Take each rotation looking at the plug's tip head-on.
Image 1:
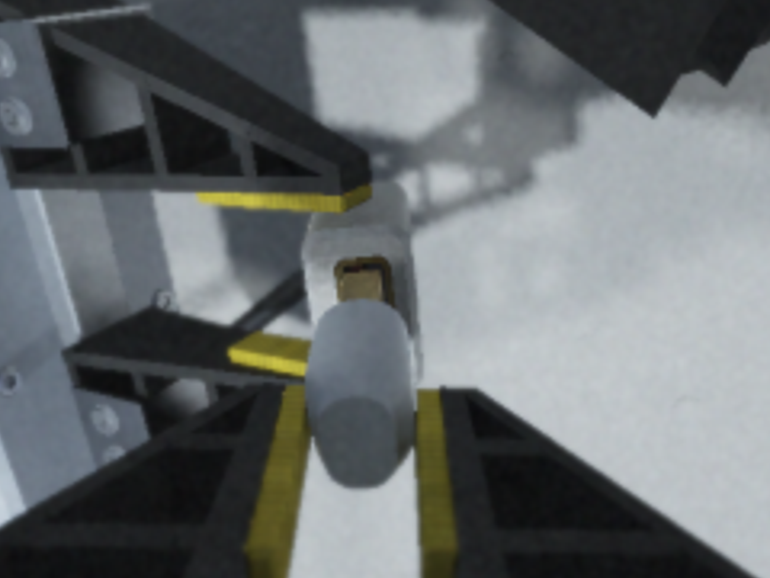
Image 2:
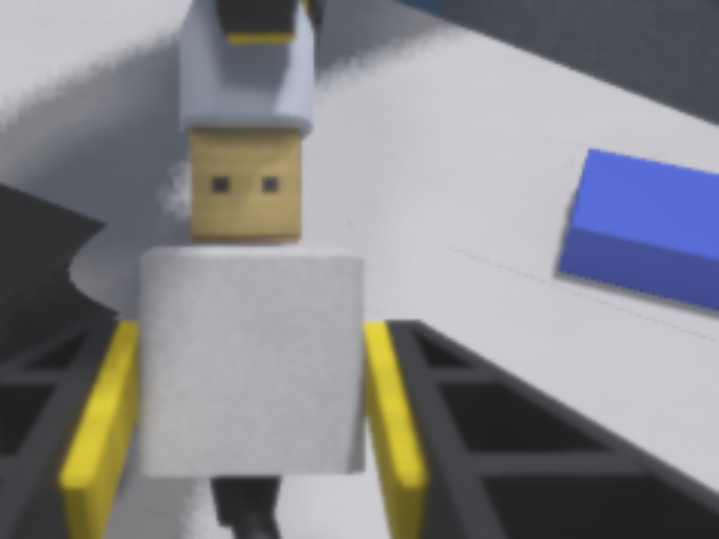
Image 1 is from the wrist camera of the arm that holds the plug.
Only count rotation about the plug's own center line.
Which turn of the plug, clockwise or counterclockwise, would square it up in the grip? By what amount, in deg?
7 degrees counterclockwise

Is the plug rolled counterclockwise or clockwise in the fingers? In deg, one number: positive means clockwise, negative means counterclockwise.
7
